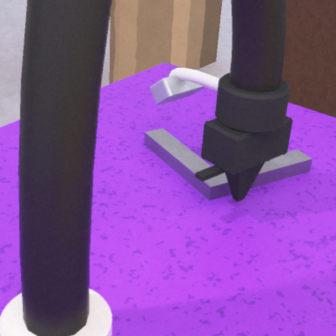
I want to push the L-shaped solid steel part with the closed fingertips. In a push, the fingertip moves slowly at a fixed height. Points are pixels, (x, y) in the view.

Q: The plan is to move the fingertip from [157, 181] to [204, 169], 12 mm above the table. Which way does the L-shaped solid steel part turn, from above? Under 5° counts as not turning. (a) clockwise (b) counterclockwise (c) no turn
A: c
